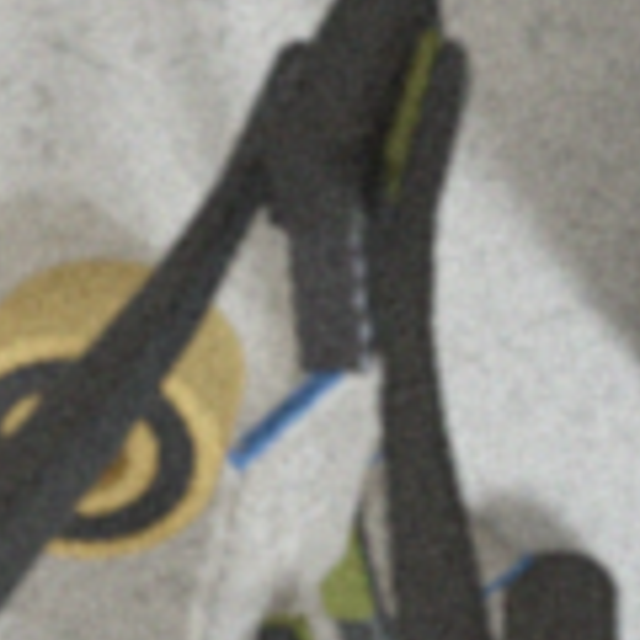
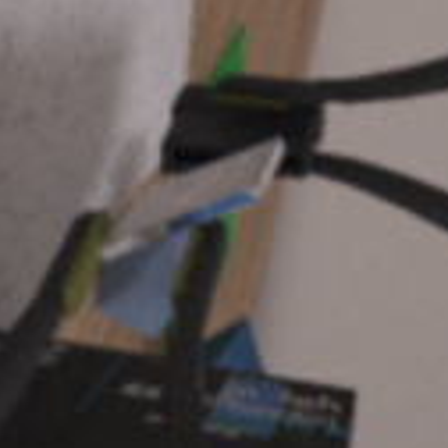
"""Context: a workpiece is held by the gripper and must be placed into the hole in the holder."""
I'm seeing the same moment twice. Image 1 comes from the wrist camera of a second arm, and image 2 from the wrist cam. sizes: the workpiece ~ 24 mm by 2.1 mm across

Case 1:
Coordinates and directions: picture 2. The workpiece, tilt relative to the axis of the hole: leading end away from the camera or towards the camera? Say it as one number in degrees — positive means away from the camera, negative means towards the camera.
15.2
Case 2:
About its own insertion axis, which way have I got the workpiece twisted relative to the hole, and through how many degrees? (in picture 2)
Counterclockwise, through 22.7 degrees.
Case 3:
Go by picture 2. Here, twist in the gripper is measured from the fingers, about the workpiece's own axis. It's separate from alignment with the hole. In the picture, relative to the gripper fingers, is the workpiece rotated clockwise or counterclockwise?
It's rotated counterclockwise.
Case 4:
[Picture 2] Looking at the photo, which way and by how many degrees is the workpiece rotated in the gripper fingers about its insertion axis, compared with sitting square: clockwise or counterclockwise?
counterclockwise, 23.0°
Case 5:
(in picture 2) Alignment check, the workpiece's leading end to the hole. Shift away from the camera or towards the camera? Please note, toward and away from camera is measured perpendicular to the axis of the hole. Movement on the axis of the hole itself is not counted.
Away
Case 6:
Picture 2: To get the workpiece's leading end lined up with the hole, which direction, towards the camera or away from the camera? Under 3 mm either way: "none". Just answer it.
Away
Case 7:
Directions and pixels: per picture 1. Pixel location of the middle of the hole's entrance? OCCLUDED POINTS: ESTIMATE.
(375, 262)
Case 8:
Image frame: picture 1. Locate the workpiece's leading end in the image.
(322, 374)
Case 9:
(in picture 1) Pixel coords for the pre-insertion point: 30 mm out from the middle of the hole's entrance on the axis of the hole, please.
(396, 522)
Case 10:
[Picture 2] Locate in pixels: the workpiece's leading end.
(218, 166)
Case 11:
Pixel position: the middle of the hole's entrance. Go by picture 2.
(233, 161)
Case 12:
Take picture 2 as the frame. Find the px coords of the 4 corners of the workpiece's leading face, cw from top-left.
(153, 185), (280, 136), (284, 147), (157, 196)
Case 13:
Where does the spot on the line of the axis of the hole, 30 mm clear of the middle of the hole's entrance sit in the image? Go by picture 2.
(200, 256)
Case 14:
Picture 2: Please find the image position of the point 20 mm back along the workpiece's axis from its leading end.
(195, 199)
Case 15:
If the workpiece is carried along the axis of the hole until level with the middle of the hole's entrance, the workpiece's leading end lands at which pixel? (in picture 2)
(231, 131)
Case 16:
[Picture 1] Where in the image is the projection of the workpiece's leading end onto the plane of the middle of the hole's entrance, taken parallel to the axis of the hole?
(311, 260)
